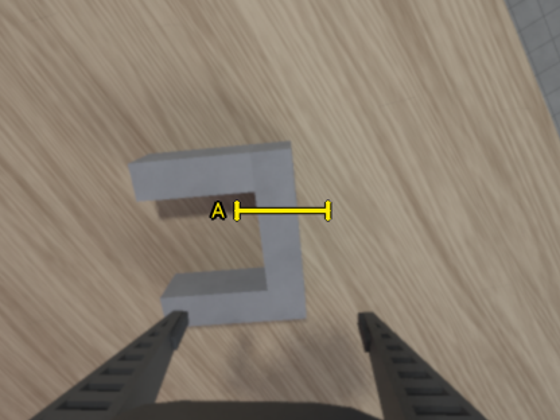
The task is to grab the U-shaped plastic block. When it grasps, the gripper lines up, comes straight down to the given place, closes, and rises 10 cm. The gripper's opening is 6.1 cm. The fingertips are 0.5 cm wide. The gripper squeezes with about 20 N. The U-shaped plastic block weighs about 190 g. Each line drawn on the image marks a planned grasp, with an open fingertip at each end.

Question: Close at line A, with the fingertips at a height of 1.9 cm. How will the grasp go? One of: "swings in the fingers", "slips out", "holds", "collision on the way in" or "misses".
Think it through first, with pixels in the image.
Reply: Open fingertips: (236, 210) and (328, 210)
Way in: clear.
The fingers overlap it by 1.4 cm from their tips.
Width at the pads: 2.4 cm
Once gripped, the pads press on it head-on.
Weight: about 190 g
Center of mass: (241, 234), 3.2 cm horizontally from the middle of where it's gripped
The pads can hold that.
Answer: holds
